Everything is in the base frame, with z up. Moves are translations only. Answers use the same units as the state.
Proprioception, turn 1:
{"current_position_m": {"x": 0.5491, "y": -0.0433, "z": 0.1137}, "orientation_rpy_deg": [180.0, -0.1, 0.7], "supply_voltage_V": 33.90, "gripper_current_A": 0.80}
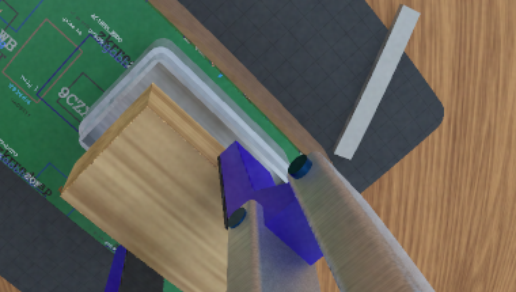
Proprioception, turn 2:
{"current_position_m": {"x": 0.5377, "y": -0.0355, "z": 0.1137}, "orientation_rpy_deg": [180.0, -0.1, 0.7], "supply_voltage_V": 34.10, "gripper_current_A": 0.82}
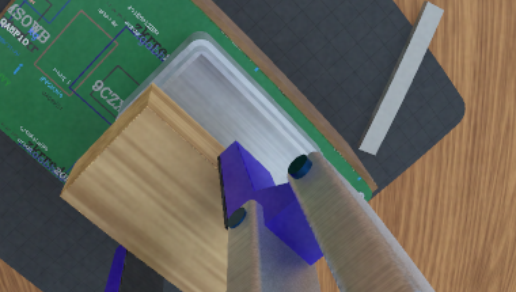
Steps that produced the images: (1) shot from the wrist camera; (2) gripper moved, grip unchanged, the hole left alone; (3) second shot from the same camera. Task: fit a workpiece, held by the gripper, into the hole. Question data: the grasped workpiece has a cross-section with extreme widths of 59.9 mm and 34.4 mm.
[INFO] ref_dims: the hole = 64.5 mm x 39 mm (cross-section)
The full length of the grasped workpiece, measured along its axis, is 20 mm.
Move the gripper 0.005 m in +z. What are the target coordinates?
{"x": 0.5377, "y": -0.0355, "z": 0.1187}

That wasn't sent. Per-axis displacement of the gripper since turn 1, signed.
{"x": -0.0114, "y": 0.0078, "z": 0.0000}

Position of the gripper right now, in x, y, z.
{"x": 0.5377, "y": -0.0355, "z": 0.1137}
